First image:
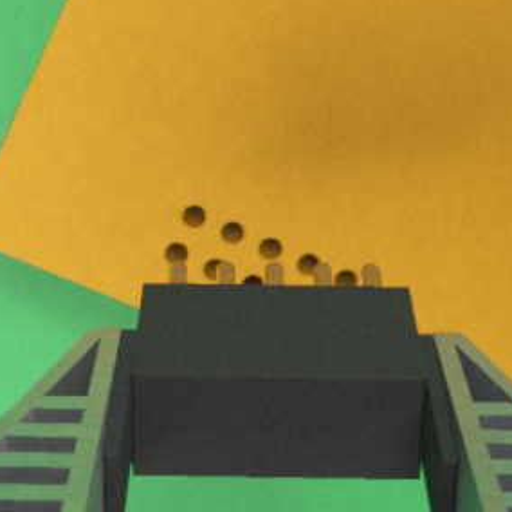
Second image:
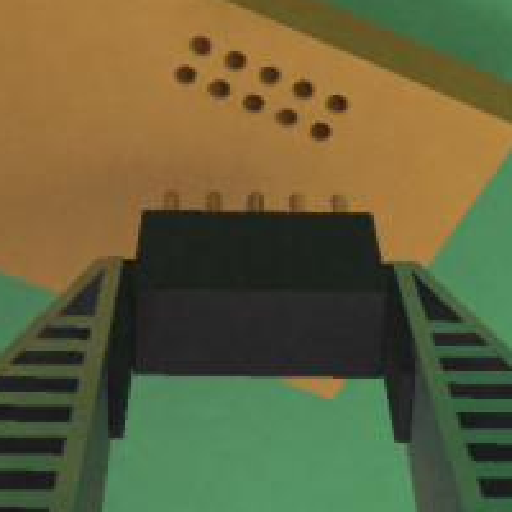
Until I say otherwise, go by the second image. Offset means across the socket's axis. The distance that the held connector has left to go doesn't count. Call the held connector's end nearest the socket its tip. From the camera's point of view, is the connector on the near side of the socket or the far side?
The far side.
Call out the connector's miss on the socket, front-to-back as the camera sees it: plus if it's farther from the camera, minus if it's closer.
+5.4 mm
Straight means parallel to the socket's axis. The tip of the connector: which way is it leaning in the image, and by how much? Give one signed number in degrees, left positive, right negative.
3.0°
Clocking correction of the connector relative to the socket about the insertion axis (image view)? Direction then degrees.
CW 24.1 deg
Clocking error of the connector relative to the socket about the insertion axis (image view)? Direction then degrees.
CCW 24.1 deg
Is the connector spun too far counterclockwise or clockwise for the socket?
Counterclockwise
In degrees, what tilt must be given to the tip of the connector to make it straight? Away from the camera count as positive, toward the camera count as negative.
-8.8°
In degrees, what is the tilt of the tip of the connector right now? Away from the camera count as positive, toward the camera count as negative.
+8.8°
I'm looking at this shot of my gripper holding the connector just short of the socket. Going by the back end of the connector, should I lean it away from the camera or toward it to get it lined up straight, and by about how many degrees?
Away from the camera, 8.8°
